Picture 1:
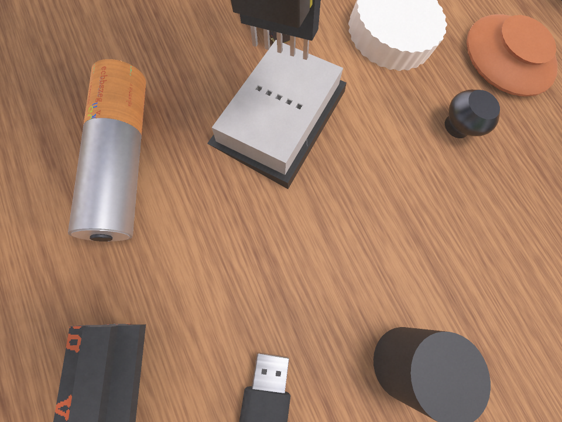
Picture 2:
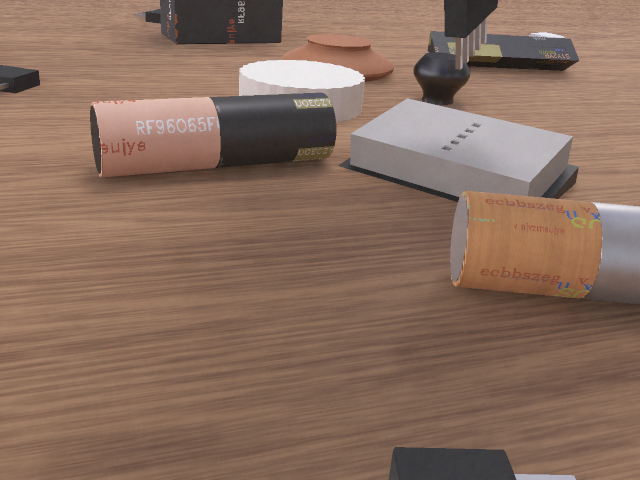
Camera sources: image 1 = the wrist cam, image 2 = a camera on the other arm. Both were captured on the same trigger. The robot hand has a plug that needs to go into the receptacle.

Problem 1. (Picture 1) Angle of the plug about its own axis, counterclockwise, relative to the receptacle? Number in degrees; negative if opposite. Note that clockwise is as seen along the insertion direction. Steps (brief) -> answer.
Across its leading end, its midline runs from (253, 44) to (307, 58)
Matched to the receptacle, that would run from (254, 42) to (306, 60)
So it's rolled about 6° counterclockwise
So: 6
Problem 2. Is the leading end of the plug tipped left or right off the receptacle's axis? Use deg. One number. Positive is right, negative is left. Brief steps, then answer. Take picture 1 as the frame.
Leading end at (280, 51)
10 mm back along its center line: (279, 25)
If it were straight, that would be at (280, 27)
The difference has a component of 1.3 px left
At about 2.9 px/mm, that's 1.3 / 2.9 = 0.4 mm
Its back end leans asin(0.4 / 10) = 2° that way, so its leading end points right
So: 2
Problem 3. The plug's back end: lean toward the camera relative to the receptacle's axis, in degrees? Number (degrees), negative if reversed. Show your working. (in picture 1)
Leading end at (280, 51)
10 mm back along its center line: (279, 25)
If it were straight, that would be at (280, 27)
The difference has a component of 1.9 px away from the camera
At about 2.12 px/mm, that's 1.9 / 2.12 = 0.9 mm
Its back end leans asin(0.9 / 10) = 5° that way, so its leading end points toward the camera
So: -5
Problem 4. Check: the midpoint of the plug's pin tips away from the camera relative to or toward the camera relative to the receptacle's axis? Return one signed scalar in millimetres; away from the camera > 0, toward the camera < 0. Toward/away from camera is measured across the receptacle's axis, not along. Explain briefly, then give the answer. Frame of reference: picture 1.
Picture 1: leading end at (280, 51), receptacle at (278, 97)
Picture 2: leading end at (471, 55), receptacle at (462, 136)
Let g be the gap along the axis, d the offset away from picture 1's camera, and s the offset to the right in picture 1
s ≈ 0.2 mm
In picture 1 it looks 16.0 mm out along the axis: 0.65 g + 0.76 d = 16.0
In picture 2 it looks 22.9 mm out along the axis: 0.92 g - 0.03 d + 0.4 s = 22.9
Solving: g = 24.8 mm, d = -0.2 mm
So: -0.2
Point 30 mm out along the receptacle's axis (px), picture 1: (279, 39)
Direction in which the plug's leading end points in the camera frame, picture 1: [0.02, 0.44, 0.90]
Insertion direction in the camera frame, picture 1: [-0.02, 0.36, 0.93]
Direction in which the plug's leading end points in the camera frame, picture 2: [0.11, 0.82, 0.57]
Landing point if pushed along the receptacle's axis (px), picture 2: (462, 135)
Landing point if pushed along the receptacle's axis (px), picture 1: (279, 97)
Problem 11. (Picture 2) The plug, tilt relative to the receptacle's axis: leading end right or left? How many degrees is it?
Right, 5°
